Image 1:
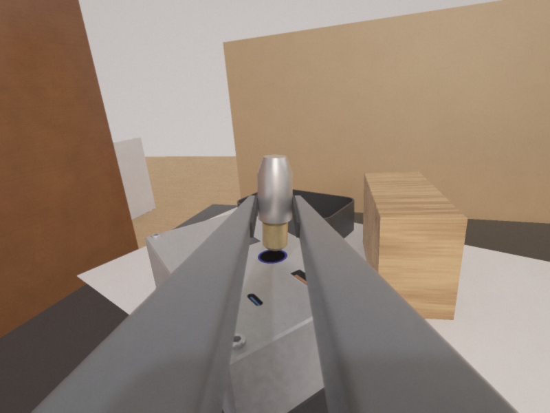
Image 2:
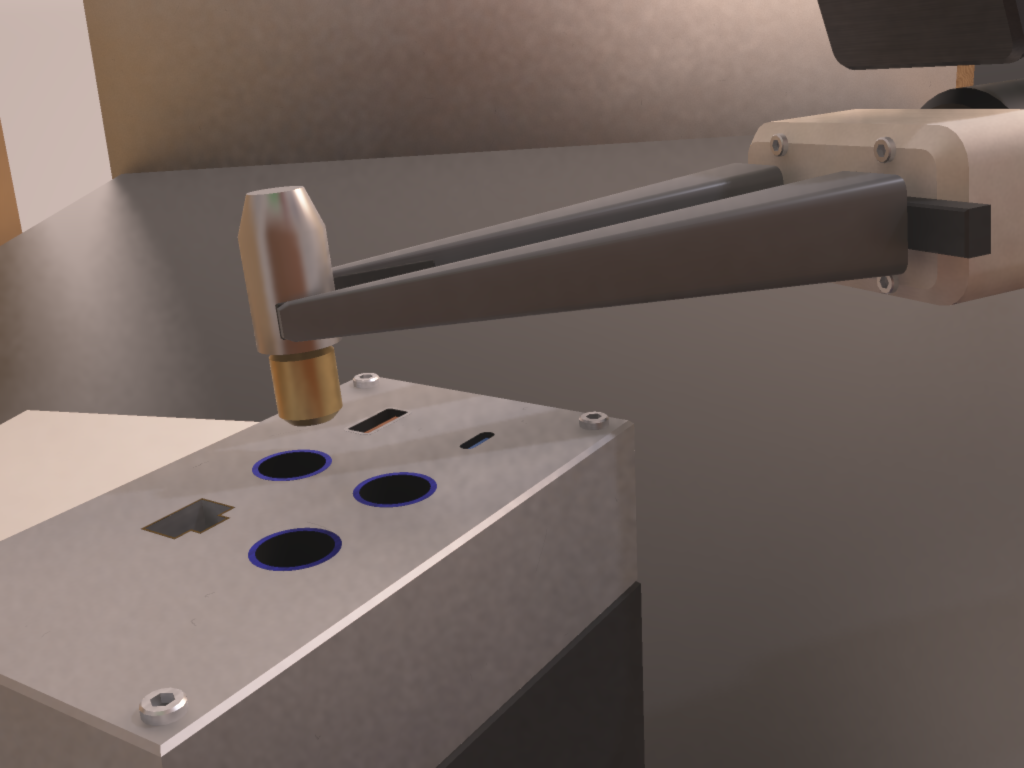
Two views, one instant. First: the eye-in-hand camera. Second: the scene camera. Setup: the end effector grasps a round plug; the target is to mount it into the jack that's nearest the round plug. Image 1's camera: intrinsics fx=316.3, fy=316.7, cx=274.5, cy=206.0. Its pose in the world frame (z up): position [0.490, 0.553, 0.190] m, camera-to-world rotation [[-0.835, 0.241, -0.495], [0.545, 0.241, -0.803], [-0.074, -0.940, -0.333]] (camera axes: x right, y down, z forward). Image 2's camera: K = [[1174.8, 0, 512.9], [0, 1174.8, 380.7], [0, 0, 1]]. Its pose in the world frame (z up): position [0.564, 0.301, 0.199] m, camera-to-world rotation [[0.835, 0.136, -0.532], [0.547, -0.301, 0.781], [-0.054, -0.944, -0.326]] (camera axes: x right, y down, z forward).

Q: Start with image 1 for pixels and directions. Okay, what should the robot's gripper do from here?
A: Swing the round plug's top 4° left, pivoting on its tip. Move the round plug 1.5 mm left and 5.0 mm away from the camera. Then slide it straight in.
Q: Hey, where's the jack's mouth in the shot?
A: [272, 256]
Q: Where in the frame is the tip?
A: [274, 246]
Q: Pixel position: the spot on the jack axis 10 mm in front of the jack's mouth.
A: [270, 236]
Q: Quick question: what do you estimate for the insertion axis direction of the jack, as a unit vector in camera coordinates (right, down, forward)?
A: [0.07, 0.94, 0.33]
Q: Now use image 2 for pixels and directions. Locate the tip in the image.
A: [312, 419]
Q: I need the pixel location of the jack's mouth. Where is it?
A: [292, 464]
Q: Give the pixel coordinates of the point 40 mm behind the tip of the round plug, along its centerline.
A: [275, 195]
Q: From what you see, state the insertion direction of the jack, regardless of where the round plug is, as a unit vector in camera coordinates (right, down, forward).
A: [0.05, 0.94, 0.33]
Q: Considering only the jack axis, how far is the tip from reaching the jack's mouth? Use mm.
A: 7.2 mm
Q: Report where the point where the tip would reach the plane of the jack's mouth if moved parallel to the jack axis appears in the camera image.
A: [316, 456]
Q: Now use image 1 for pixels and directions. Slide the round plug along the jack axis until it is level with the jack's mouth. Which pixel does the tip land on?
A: [276, 261]
